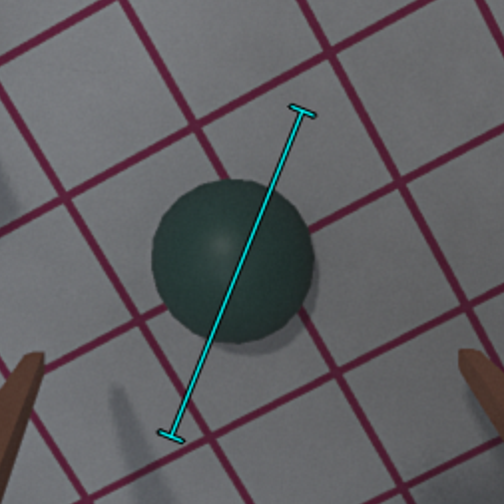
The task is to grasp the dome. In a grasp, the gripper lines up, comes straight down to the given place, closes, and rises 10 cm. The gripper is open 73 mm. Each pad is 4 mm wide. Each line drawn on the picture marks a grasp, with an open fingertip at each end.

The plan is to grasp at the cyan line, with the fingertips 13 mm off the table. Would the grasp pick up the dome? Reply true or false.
false
